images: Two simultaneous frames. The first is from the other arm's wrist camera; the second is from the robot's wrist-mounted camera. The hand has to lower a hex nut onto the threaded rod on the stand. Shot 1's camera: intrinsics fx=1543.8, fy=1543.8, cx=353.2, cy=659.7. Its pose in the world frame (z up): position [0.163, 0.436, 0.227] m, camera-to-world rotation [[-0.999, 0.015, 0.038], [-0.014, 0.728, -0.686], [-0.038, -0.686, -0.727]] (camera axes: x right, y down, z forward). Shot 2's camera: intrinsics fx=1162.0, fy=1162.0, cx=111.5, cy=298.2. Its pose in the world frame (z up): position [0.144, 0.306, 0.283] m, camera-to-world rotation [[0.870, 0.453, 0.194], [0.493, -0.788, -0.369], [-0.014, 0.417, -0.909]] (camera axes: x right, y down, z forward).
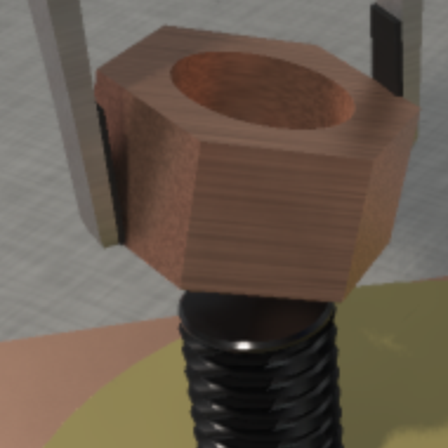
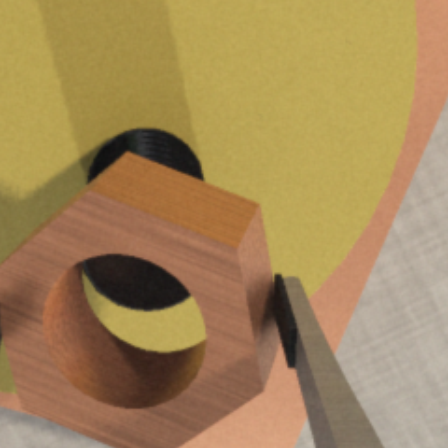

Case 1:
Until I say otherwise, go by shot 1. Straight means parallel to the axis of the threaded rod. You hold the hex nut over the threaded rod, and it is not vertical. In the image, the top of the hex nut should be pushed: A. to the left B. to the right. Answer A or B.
A

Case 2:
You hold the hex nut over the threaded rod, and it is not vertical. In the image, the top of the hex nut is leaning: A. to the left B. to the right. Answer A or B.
B

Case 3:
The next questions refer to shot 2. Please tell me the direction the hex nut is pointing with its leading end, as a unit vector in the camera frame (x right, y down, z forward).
[0.27, -0.38, 0.88]

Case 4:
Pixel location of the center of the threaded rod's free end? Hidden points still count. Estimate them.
(148, 252)

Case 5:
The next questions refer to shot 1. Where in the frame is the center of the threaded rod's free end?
(255, 299)

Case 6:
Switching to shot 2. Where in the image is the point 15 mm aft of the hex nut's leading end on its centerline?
(132, 318)

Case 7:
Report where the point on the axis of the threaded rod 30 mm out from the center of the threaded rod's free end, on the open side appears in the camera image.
(150, 329)

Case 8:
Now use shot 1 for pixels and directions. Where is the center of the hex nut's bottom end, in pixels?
(240, 230)

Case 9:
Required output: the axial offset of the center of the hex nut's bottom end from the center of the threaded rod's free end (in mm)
11.7

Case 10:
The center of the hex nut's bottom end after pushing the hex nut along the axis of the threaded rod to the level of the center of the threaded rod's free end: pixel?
(247, 300)

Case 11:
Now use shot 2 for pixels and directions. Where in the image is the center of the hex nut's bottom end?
(155, 282)

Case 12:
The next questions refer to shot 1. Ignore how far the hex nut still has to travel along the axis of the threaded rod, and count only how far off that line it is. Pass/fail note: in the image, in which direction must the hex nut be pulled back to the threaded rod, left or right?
Right

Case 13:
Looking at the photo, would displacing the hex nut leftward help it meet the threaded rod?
No

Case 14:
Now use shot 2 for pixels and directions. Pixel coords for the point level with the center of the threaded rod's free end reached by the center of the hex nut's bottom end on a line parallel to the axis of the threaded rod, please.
(154, 254)

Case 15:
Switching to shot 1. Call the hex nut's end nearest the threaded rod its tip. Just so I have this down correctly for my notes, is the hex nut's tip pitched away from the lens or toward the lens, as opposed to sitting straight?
Toward

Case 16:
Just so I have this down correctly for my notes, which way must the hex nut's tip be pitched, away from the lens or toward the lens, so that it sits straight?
Away

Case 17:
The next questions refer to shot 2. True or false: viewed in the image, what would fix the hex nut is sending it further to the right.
False
